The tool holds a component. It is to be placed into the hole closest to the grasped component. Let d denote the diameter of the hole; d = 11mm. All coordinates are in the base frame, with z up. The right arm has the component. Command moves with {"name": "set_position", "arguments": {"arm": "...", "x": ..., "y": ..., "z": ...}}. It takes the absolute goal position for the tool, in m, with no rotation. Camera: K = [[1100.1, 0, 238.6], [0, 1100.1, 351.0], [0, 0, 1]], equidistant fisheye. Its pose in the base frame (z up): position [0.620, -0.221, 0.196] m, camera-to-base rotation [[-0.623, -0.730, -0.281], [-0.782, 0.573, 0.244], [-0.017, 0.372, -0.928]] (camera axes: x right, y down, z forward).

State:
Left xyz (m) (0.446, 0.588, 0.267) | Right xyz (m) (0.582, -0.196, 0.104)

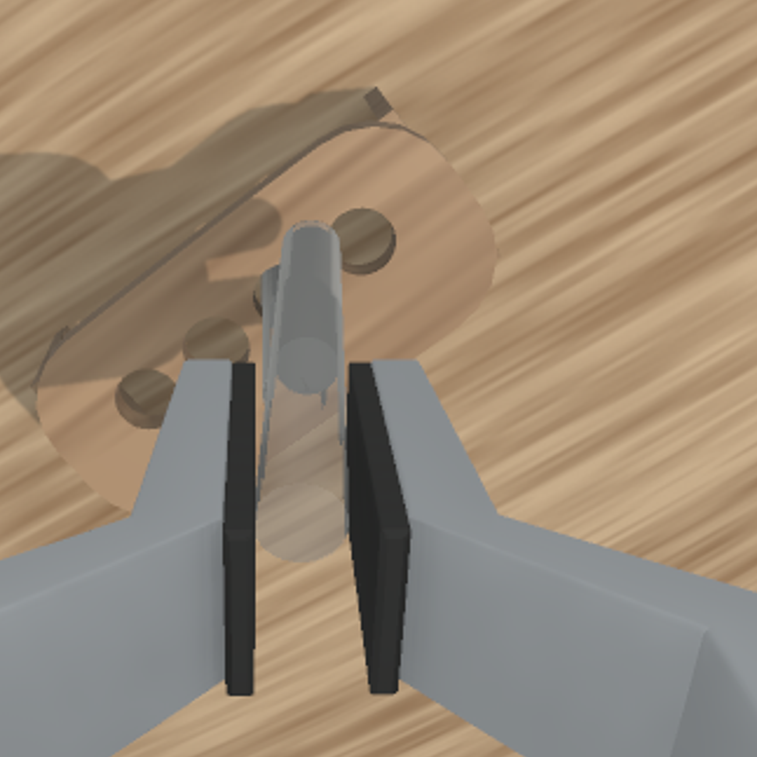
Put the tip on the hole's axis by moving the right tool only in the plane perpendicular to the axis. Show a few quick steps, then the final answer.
Now at (0.582, -0.196, 0.104)
Move by (-0.008, -0.004, 0.000)
x: 0.582 - 0.008 = 0.574
y: -0.196 - 0.004 = -0.200
z: 0.104 + 0.000 = 0.104
So: {"name": "set_position", "arguments": {"arm": "right", "x": 0.574, "y": -0.200, "z": 0.104}}
